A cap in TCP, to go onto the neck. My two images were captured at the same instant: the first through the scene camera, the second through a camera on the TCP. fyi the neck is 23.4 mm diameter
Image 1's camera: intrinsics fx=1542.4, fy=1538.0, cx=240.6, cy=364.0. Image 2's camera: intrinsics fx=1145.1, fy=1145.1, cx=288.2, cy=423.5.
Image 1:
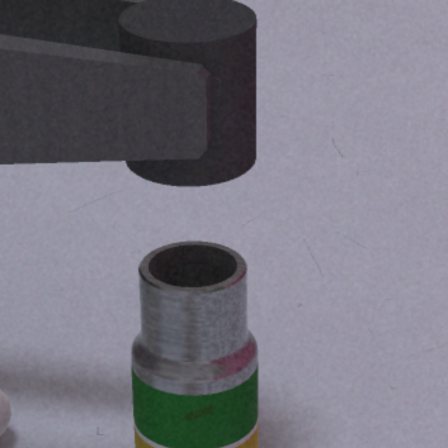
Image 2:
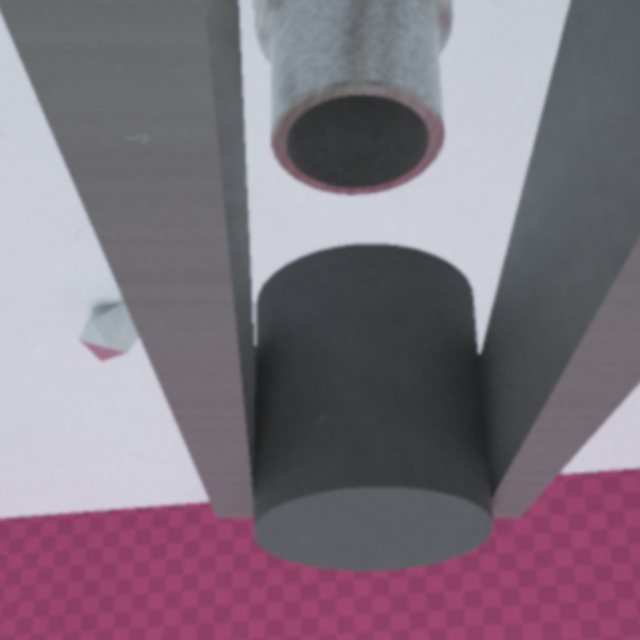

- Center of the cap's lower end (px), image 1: [190, 158]
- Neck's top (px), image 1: [192, 265]
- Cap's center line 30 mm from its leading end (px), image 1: [187, 19]
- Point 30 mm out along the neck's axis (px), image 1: [190, 137]
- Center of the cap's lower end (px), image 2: [364, 304]
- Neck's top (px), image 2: [357, 143]
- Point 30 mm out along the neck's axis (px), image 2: [363, 338]
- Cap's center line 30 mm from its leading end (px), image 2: [372, 530]
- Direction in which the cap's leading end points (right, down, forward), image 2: [0.00, -0.90, 0.44]
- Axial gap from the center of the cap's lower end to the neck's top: 25 mm
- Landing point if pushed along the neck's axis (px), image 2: [359, 144]
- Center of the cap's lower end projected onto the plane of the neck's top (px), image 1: [193, 265]
